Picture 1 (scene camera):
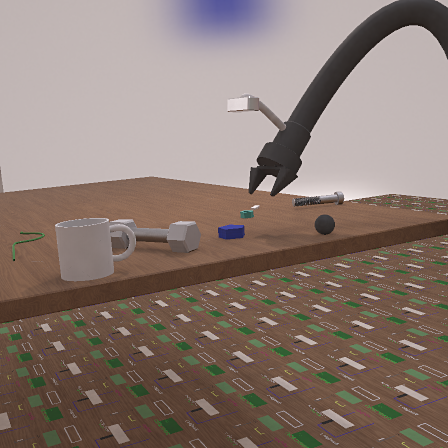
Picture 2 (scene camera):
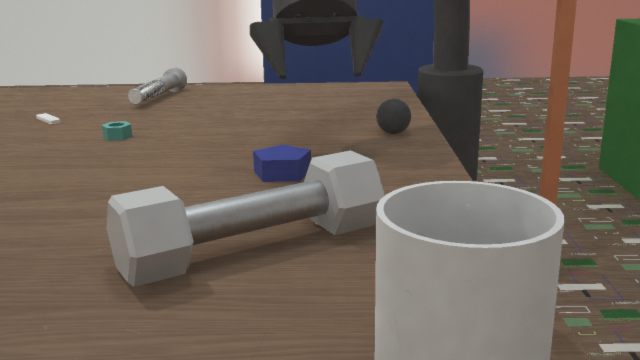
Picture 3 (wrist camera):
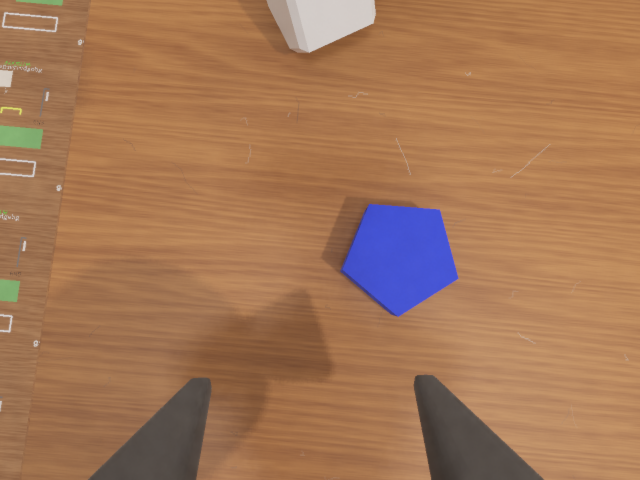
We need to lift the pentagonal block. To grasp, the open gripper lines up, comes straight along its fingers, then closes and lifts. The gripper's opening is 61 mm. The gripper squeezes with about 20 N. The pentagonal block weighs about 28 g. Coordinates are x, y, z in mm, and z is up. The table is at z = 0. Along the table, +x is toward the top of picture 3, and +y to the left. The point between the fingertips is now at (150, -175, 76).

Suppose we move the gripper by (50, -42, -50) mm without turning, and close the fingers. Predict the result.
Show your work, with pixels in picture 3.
Open fingertips: (340, 235) and (486, 234)
Their height above the table: 26 mm
Way in: clear.
Between the pads: nothing. They close 6 mm short of it.
Answer: The fingers miss it, and close on air.

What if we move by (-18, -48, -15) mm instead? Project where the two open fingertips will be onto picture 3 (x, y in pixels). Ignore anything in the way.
(365, 431) and (550, 428)

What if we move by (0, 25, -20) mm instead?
(148, 372) and (327, 370)

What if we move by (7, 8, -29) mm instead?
(205, 349) and (374, 347)

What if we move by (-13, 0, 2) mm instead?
(208, 431) and (416, 428)

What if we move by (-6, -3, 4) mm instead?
(219, 407) and (429, 404)

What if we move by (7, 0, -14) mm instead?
(220, 353) and (404, 350)

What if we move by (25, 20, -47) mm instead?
(188, 297) and (340, 295)
